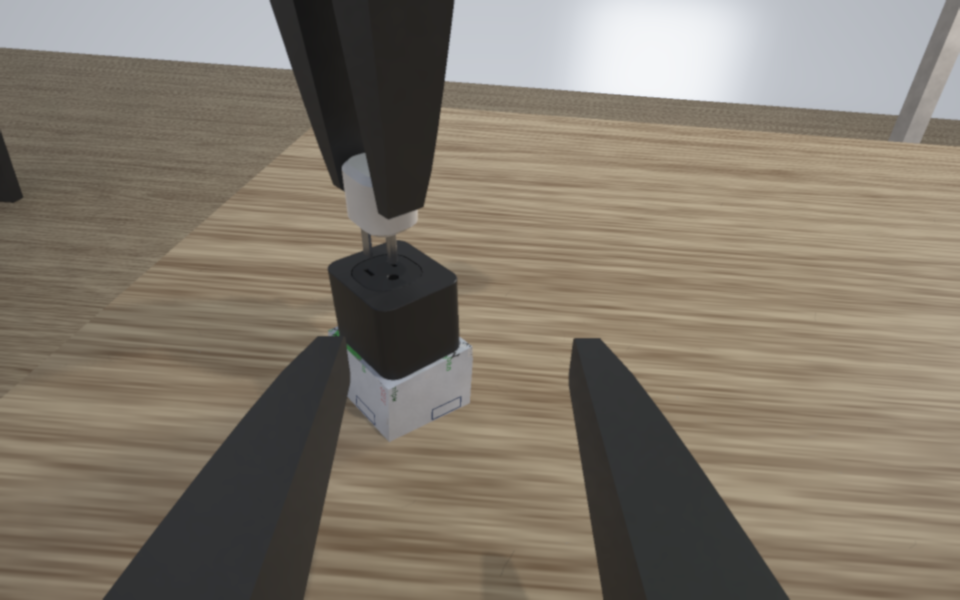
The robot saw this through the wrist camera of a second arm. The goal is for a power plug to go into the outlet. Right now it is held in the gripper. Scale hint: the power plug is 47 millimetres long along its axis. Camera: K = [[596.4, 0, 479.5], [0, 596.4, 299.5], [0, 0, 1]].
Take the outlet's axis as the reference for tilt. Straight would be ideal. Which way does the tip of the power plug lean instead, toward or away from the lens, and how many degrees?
Away from the lens, 4°

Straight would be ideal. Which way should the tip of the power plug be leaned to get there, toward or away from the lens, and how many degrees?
Toward the lens, 4°

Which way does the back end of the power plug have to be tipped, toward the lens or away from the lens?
Away from the lens
